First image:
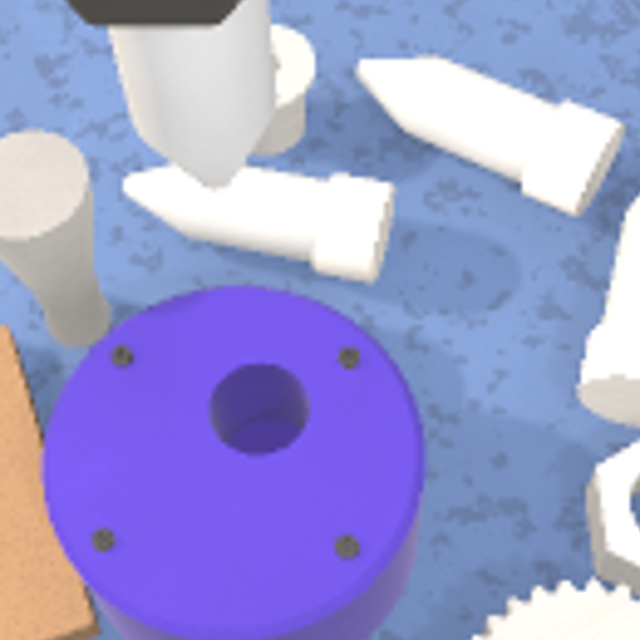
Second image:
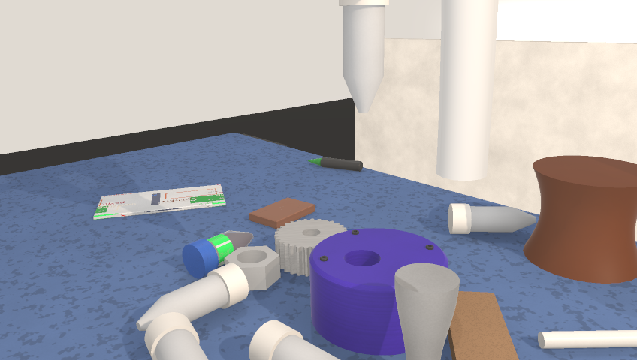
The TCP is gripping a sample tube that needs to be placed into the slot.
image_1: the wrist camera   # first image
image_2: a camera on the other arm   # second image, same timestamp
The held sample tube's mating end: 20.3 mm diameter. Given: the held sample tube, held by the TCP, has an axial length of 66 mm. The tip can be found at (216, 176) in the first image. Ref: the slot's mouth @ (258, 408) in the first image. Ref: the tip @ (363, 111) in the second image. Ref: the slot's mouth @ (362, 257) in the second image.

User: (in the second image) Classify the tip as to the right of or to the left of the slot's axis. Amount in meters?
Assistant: 0.0001 m right
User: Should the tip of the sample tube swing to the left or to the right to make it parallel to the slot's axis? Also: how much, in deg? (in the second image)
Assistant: 0°
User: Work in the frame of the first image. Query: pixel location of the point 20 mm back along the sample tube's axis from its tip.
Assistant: (201, 92)
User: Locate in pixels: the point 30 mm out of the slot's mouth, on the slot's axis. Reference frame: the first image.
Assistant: (246, 340)
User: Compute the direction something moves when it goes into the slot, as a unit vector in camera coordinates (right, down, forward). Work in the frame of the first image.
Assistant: [0.15, 0.46, 0.88]
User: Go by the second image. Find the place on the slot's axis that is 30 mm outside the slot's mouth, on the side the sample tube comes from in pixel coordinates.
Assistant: (362, 208)
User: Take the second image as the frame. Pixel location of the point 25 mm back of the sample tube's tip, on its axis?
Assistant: (363, 62)
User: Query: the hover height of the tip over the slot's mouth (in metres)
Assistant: 0.0830
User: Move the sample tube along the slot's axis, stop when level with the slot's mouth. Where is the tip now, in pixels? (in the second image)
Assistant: (362, 257)
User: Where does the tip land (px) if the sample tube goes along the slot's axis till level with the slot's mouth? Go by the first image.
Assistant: (258, 408)
